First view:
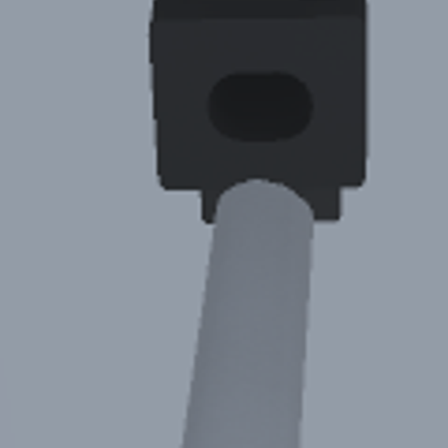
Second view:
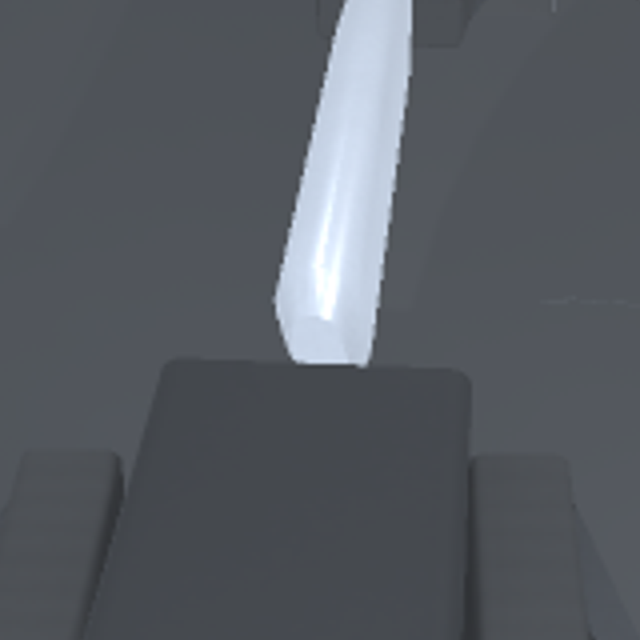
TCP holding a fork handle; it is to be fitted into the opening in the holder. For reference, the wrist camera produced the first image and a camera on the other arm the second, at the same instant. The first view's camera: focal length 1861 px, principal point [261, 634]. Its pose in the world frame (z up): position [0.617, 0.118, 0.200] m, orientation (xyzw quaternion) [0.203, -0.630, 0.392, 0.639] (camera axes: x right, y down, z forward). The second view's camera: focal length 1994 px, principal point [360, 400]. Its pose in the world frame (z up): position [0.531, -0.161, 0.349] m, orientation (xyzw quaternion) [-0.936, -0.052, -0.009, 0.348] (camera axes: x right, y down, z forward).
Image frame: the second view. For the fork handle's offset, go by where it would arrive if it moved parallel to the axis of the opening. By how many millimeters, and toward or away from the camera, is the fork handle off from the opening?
0.9 mm toward the camera.

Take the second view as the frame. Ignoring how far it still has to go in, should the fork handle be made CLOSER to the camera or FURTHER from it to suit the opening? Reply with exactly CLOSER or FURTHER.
FURTHER

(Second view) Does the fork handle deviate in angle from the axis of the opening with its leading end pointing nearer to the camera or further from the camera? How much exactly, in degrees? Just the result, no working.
nearer, 1.7 degrees

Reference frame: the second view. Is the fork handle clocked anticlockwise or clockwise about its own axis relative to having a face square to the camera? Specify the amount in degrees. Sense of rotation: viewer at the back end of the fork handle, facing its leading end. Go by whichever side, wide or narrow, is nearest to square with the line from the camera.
clockwise, 23.5 degrees

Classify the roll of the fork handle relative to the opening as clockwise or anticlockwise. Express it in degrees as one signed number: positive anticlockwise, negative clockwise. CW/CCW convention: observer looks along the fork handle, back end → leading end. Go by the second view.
-14.1
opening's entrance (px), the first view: [260, 107]
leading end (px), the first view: [266, 199]
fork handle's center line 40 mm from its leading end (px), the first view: [245, 408]
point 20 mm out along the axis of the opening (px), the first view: [256, 189]
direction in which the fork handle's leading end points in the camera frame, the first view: [0.05, -0.65, 0.76]
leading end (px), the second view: [318, 350]
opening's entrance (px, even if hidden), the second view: [317, 512]
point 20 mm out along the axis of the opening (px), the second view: [341, 357]
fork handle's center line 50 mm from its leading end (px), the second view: [365, 91]
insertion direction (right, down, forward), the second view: [-0.07, 0.55, -0.83]
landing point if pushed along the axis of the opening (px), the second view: [293, 498]
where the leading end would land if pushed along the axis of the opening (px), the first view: [270, 120]
